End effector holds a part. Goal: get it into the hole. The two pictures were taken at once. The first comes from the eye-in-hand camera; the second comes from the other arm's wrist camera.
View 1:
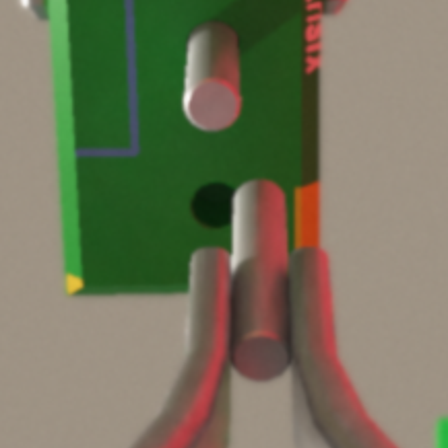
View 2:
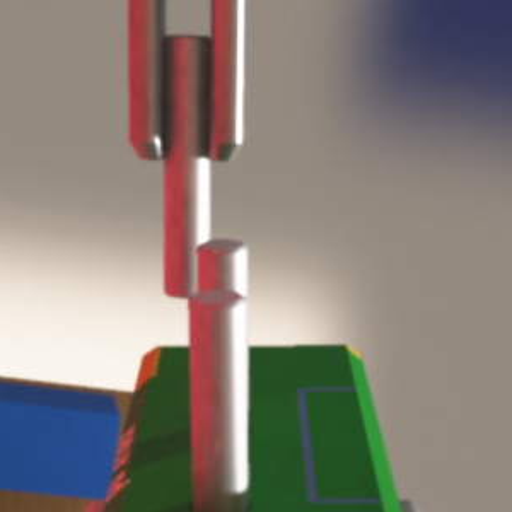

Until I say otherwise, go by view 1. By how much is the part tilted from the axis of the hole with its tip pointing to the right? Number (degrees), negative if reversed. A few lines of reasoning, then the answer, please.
Tip at (259, 200)
20 mm back along its center line: (260, 304)
If it were straight, that would be at (265, 283)
The difference has a component of 5.3 px to the left
At about 11.22 px/mm, that's 5.3 / 11.22 = 0.5 mm
Its back end leans asin(0.5 / 20) = 1° that way, so its tip points to the right
Final answer: 1
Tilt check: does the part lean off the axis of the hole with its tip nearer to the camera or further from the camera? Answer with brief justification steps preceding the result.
Tip at (259, 200)
20 mm back along its center line: (260, 304)
If it were straight, that would be at (265, 283)
The difference has a component of 21.9 px further from the camera
At about 10.15 px/mm, that's 21.9 / 10.15 = 2.2 mm
Its back end leans asin(2.2 / 20) = 6° that way, so its tip points nearer to the camera
Final answer: Nearer
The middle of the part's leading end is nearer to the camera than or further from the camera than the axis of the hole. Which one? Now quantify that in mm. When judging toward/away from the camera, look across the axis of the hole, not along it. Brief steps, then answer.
View 1: tip at (259, 200), hole at (216, 205)
View 2: tip at (186, 294), hole at (227, 370)
Let g be the gap along the axis, d the offset away from view 1's camera, and s the offset to the right in view 1
s ≈ 4.6 mm
In view 1 it looks -0.6 mm out along the axis: 0.37 g + 0.93 d - 0.04 s = -0.6
In view 2 it looks 8.8 mm out along the axis: 0.94 g + 0.35 d = 8.8
Solving: g = 11.2 mm, d = -4.9 mm
Final answer: Nearer, 4.9 mm
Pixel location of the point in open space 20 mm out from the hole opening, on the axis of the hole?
(216, 282)
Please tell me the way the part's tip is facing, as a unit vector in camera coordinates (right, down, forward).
[0.01, -0.43, 0.90]
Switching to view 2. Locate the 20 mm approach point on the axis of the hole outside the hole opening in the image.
(225, 209)
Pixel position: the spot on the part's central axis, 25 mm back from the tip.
(187, 69)
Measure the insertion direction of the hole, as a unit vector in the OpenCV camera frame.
[0.01, 0.93, 0.38]
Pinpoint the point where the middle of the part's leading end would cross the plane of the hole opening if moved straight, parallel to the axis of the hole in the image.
(188, 385)
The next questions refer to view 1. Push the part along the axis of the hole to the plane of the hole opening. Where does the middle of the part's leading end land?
(257, 163)
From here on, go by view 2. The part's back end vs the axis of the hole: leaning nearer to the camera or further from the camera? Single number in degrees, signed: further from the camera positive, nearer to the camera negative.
6
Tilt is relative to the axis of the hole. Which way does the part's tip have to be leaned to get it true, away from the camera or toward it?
Away
